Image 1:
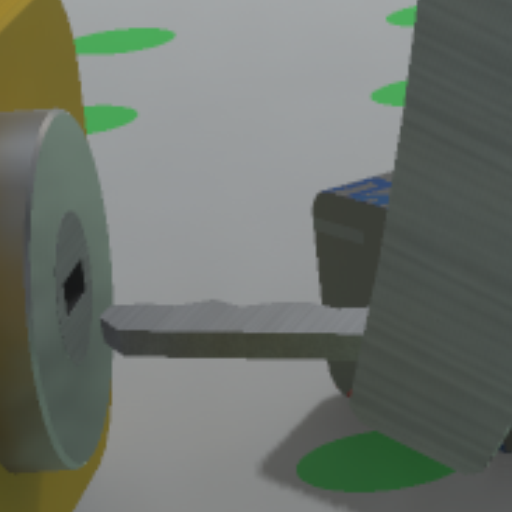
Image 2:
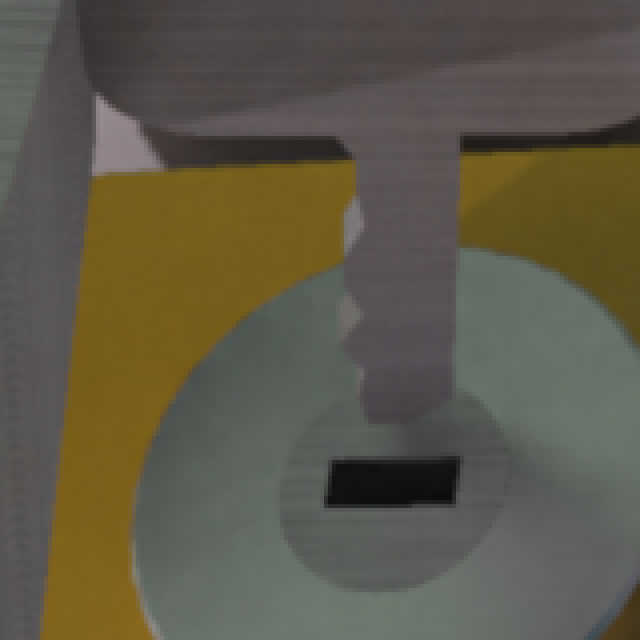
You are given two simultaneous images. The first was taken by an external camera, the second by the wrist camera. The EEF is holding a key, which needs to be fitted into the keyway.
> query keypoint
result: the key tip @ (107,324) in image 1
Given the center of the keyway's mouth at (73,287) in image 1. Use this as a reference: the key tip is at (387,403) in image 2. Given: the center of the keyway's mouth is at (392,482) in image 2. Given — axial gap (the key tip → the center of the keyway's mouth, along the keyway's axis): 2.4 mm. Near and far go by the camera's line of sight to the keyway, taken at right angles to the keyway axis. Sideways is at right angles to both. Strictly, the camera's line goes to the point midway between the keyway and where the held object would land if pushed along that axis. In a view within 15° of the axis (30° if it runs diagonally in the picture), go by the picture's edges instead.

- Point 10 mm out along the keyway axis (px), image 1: (193,279)
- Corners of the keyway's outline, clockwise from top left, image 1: (81,257), (85,290), (66,318), (62,283)
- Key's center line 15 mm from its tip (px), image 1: (270,326)
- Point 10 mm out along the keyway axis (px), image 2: (335,390)
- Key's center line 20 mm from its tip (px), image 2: (386,212)
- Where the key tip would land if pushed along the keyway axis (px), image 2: (401,426)
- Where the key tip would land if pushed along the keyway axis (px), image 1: (78,326)

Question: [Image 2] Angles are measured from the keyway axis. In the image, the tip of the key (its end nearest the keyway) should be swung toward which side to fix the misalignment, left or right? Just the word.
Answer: right

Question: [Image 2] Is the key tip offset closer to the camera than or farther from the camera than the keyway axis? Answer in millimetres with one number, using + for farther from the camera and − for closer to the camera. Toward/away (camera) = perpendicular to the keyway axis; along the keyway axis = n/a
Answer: 2.8

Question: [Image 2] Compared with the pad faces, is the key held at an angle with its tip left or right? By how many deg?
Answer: 0°

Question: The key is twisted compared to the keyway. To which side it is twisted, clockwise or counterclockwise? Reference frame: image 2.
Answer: Counterclockwise

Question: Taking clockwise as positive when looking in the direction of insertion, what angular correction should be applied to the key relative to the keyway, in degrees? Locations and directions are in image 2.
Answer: 8°

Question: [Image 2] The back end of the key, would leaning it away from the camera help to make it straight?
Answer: Yes

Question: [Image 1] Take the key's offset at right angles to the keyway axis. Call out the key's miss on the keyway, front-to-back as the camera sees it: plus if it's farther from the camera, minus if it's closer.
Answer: +1.0 mm
